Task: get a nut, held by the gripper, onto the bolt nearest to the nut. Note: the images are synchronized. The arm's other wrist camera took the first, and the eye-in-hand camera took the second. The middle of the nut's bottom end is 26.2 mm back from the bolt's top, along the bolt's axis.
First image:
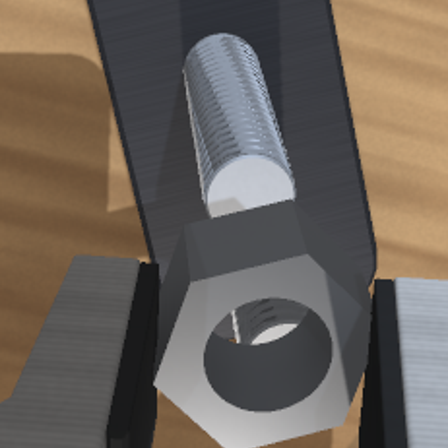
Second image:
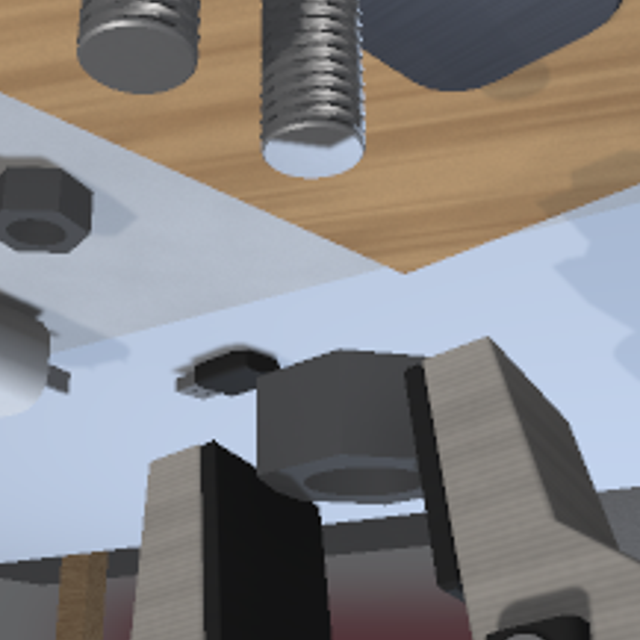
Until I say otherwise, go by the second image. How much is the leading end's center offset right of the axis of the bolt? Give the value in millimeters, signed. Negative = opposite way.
4

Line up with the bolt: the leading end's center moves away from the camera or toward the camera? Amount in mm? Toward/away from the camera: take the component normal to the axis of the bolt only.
2 mm toward

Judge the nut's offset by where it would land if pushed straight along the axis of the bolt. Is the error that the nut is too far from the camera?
Yes
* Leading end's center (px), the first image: [255, 291]
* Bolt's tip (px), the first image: [250, 197]
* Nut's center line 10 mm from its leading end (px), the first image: [268, 354]
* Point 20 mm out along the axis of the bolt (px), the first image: [272, 292]
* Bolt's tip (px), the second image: [313, 153]
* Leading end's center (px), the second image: [362, 383]
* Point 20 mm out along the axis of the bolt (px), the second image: [316, 320]
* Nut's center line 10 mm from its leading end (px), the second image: [365, 480]
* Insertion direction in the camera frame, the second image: [0.00, -0.92, 0.40]
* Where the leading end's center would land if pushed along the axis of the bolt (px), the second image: [353, 163]
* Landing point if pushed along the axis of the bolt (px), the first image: [229, 166]
